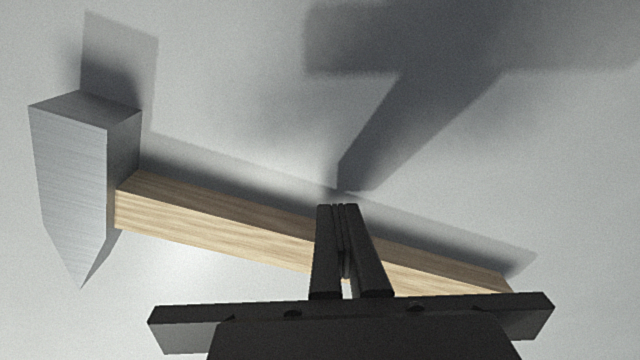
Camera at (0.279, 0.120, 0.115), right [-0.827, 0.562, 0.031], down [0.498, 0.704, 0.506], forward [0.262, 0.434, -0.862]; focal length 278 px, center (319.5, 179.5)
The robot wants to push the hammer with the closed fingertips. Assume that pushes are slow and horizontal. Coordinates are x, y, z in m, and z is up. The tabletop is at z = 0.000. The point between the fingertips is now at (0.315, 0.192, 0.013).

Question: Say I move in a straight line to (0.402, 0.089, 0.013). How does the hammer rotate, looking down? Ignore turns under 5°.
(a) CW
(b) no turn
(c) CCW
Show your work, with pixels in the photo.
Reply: The push goes from (337, 217) to (2, 149).
In the photo, it goes mostly left.
The center of mass is at (133, 198).
The push's line passes above the center of mass.
Pushing left, above the center of mass, turns it counterclockwise.
Answer: c

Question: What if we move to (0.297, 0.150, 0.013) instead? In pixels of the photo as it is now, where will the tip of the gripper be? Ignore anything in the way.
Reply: (317, 122)
